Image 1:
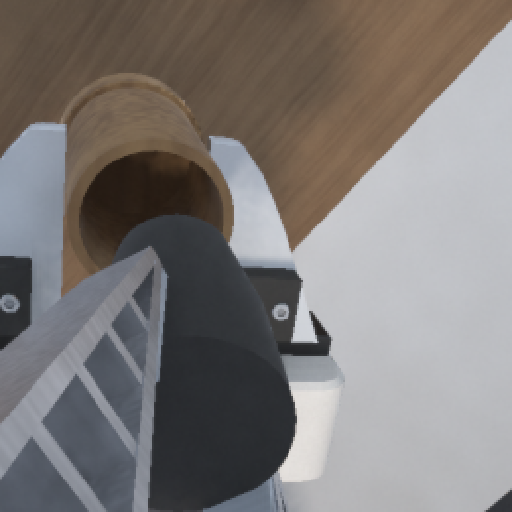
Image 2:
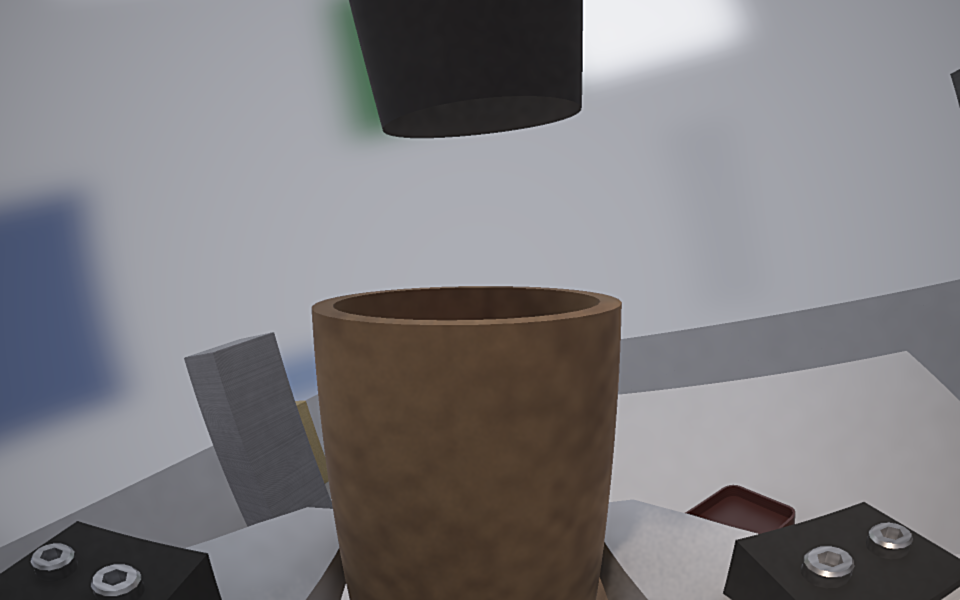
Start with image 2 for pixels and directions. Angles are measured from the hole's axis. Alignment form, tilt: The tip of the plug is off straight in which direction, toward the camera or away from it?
The tip is off straight by 5° away from the camera.
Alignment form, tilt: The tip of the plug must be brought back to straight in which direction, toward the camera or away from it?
The tip must be brought back 5° toward the camera.
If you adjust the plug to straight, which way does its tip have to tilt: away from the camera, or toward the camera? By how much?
Toward the camera, 5 degrees
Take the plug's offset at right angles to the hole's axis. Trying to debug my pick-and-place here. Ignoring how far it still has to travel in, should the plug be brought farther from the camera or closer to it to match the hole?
Farther
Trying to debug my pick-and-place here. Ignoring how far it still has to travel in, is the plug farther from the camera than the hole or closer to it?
Closer
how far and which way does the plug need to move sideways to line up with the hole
1.9 mm left
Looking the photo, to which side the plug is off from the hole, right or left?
Right
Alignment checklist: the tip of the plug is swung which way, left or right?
right
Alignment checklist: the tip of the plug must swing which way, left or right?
left
